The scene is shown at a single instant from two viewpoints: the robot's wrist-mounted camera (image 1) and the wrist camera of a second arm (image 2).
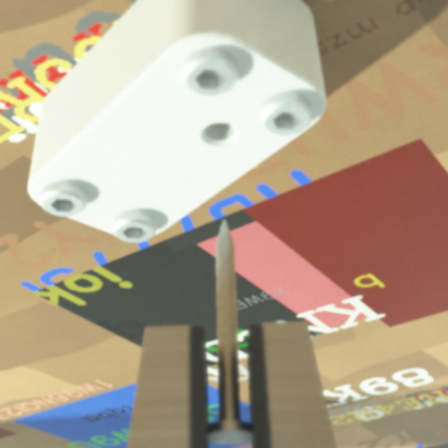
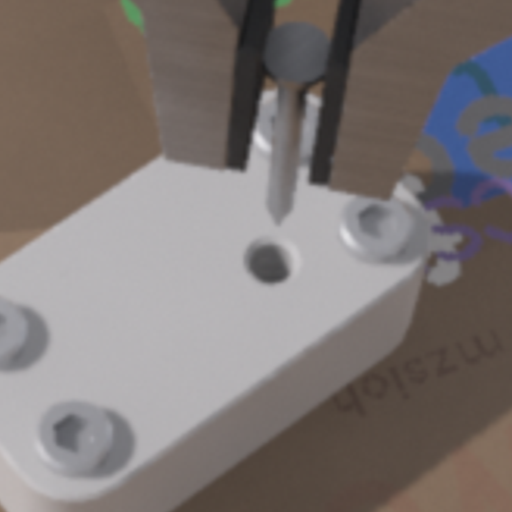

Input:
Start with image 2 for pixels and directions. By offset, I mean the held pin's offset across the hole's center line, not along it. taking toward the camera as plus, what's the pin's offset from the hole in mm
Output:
+2.7 mm

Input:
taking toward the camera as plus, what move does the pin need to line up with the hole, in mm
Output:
-2.7 mm
